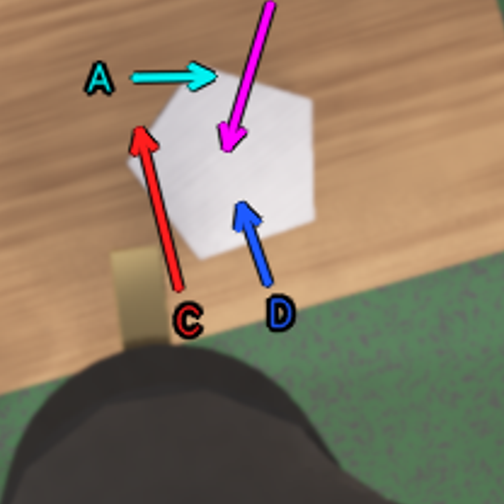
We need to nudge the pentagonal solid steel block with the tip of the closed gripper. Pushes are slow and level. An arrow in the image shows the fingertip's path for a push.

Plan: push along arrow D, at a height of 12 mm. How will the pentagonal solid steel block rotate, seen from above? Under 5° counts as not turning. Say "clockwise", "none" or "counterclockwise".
none
